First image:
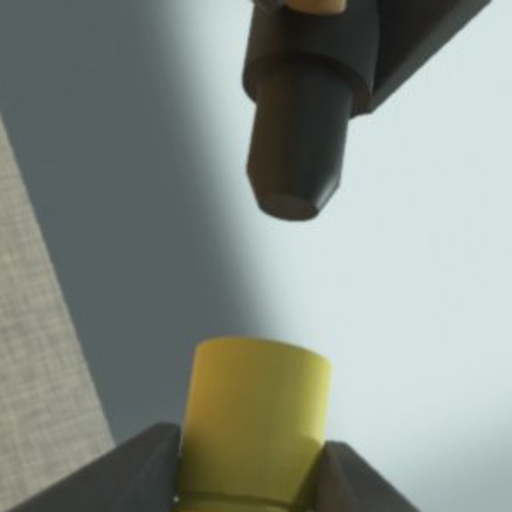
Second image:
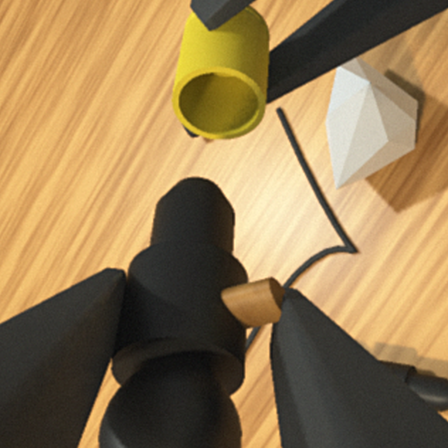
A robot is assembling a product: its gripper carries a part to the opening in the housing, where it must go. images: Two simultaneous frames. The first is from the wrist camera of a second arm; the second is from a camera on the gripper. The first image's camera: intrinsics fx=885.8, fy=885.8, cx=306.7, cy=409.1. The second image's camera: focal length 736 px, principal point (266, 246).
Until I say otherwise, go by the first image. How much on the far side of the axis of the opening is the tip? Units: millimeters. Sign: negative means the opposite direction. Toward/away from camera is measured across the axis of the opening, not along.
2.3
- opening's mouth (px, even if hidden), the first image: (264, 360)
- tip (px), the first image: (288, 208)
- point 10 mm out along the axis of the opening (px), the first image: (272, 300)
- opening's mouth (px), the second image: (218, 105)
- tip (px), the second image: (197, 194)
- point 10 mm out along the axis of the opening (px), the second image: (215, 134)
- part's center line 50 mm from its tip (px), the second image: (173, 414)
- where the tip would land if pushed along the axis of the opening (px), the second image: (209, 107)
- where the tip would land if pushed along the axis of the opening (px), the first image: (266, 364)

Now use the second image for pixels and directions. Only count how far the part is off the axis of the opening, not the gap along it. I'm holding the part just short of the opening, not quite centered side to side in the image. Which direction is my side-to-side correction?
Rightward.
